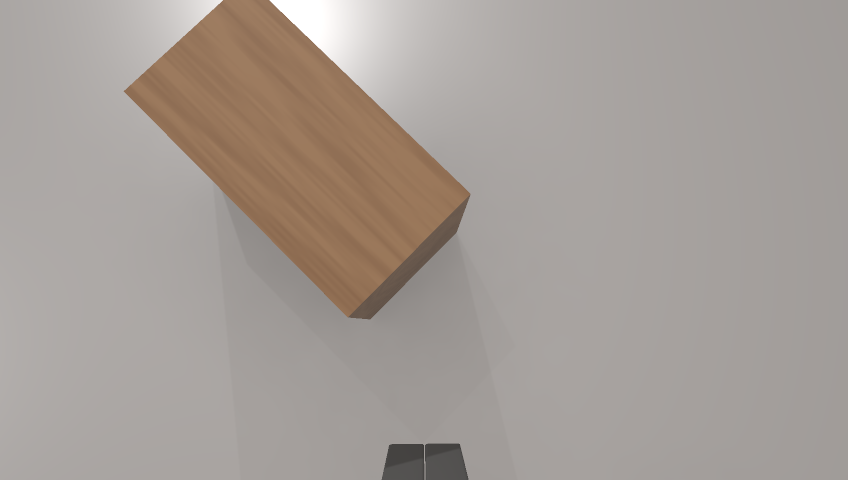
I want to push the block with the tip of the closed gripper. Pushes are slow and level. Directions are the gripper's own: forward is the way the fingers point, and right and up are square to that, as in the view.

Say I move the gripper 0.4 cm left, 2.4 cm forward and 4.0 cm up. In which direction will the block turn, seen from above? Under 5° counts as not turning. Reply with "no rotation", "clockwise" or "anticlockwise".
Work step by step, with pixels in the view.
The push goes from (424, 472) to (400, 236).
In the view, it goes mostly up.
The center of mass is at (317, 173).
The push's line passes right of the center of mass.
Pushing up, right of the center of mass, turns it counterclockwise.
Answer: anticlockwise
